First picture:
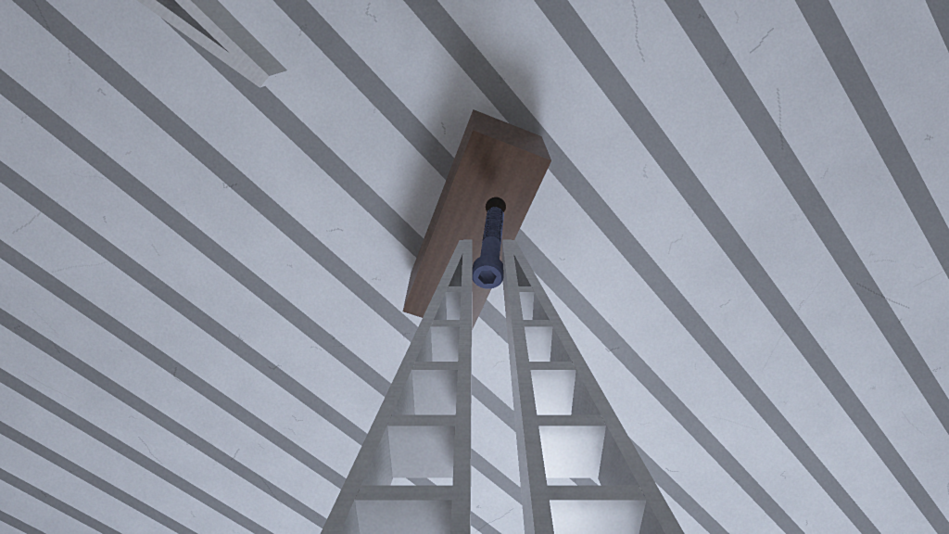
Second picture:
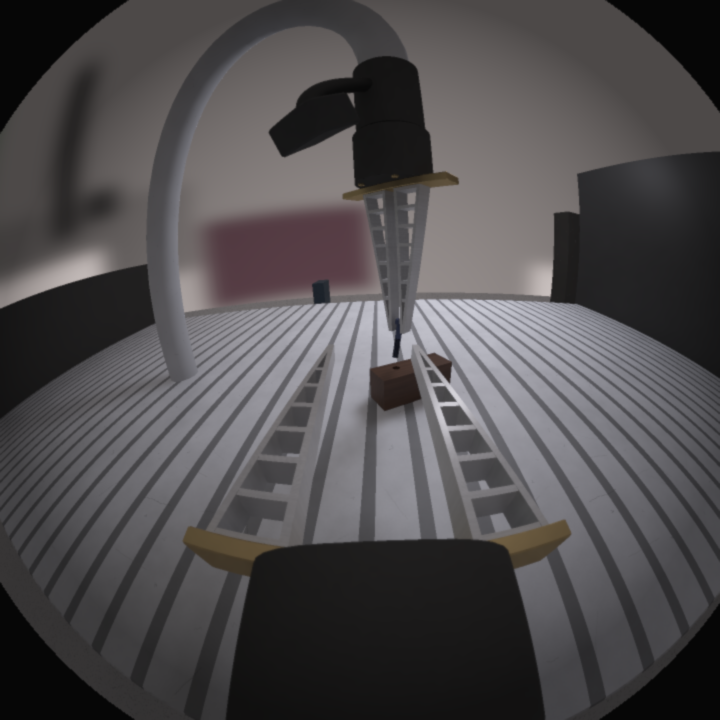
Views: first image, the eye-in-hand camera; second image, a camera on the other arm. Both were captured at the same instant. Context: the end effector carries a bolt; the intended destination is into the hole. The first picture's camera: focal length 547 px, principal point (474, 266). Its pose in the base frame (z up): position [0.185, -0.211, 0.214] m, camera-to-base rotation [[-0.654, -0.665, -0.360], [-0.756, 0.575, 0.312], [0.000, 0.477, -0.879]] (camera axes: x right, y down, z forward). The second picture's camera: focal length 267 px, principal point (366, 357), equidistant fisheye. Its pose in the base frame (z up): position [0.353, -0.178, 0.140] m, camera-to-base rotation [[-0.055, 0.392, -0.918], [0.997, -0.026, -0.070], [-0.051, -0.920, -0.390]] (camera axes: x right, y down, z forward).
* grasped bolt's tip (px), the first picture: (495, 214)
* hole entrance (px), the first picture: (495, 206)
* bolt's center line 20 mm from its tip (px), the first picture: (491, 246)
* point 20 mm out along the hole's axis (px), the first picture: (497, 230)
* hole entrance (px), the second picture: (396, 367)
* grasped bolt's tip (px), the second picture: (395, 357)
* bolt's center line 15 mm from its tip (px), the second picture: (397, 341)
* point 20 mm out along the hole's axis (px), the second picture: (396, 348)
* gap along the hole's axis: 0.0119 m
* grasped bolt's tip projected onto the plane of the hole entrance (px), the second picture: (395, 368)
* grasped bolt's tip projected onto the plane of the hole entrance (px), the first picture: (494, 201)
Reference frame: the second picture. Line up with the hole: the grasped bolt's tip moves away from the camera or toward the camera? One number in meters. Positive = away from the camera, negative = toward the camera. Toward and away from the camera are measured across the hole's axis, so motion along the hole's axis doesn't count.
0.0020
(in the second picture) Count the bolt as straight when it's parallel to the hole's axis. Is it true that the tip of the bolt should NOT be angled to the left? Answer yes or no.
yes
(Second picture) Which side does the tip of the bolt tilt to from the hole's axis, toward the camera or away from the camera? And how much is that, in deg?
2.0° toward
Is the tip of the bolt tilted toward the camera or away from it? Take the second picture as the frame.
toward
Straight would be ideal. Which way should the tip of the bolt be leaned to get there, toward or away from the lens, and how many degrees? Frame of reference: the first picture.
Away from the lens, 6.4°
